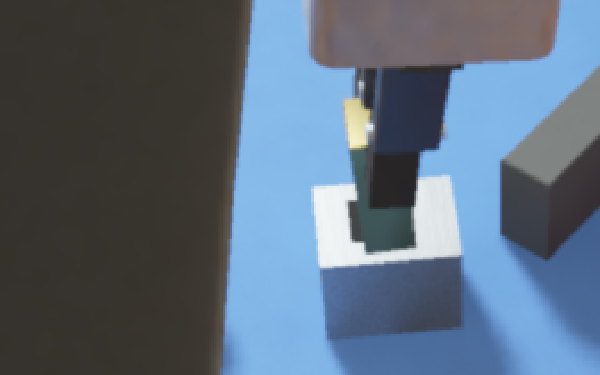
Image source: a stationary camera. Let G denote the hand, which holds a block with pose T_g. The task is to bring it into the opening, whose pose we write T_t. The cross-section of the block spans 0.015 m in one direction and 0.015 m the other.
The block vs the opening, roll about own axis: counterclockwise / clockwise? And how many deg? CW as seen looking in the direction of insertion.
Counterclockwise, 1°

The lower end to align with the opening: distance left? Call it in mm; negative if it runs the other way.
+2.8

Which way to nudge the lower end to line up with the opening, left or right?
Left

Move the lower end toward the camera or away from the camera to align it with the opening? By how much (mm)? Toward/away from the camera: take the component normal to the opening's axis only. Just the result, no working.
Away, 12.2 mm

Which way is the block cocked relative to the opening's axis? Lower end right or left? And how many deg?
Right, 2°

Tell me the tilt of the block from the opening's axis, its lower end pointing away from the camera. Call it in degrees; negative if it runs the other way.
+17
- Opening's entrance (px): (377, 219)
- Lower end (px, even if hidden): (387, 228)
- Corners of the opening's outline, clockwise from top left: (346, 200), (403, 195), (409, 238), (351, 243)
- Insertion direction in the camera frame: [0.06, 0.70, 0.72]
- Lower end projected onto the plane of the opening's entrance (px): (388, 249)
